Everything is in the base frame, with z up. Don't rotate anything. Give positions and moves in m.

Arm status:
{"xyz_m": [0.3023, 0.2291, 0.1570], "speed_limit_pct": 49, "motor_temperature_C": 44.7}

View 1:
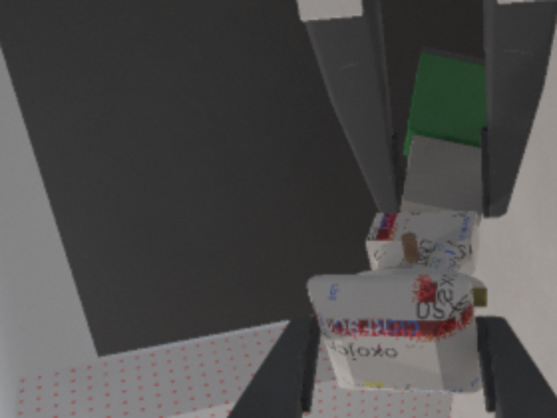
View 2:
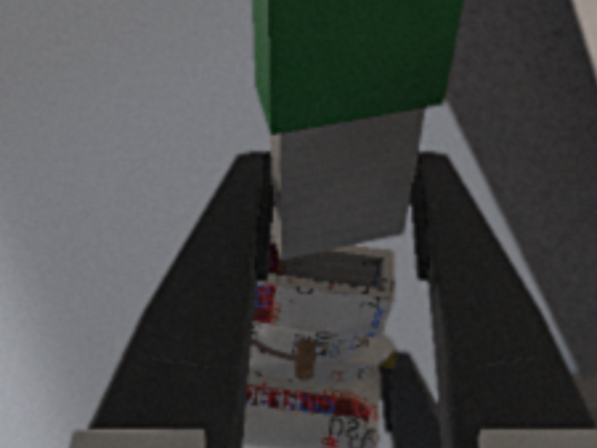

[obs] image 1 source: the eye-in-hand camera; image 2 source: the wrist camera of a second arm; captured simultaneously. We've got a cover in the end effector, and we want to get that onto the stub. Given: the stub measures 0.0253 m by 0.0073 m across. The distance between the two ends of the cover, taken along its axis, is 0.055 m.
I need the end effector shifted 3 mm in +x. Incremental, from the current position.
[0.0030, 0.0000, 0.0000]
